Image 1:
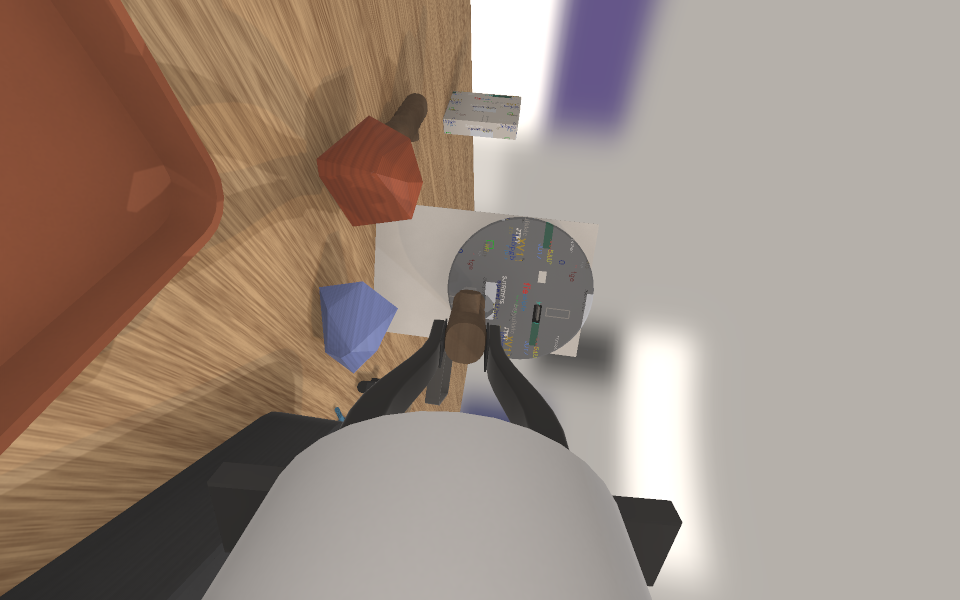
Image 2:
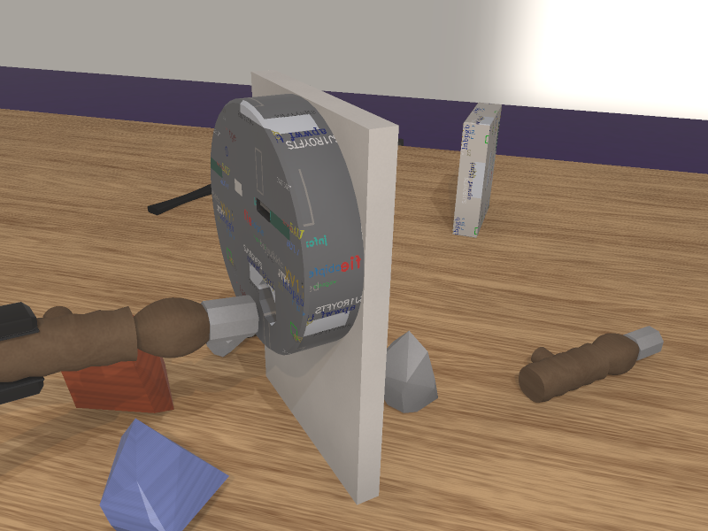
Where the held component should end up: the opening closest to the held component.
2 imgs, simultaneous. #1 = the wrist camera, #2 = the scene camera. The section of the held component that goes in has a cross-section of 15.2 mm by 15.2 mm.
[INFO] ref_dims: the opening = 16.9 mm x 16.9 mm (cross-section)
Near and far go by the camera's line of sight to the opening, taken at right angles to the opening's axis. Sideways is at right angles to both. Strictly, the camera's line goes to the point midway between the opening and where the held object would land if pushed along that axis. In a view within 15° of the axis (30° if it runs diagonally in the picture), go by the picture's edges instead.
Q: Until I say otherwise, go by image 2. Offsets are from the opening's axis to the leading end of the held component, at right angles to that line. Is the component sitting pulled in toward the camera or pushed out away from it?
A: Pushed out away from the camera, 10 mm.
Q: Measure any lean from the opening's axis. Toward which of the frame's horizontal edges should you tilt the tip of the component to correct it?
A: Toward the top edge
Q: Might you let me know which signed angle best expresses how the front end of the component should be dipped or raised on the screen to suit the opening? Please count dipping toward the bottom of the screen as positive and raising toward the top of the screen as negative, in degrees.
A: -6°
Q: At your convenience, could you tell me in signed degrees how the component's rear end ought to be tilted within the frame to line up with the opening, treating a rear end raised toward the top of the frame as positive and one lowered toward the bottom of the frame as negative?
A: -6°
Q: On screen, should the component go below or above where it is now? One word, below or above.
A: above
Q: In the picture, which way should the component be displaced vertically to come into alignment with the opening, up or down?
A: Up
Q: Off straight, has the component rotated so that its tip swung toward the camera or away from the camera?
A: Away from the camera
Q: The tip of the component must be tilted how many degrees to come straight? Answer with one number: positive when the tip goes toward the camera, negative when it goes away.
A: +2°
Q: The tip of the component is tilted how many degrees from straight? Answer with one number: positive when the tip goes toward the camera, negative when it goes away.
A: -2°
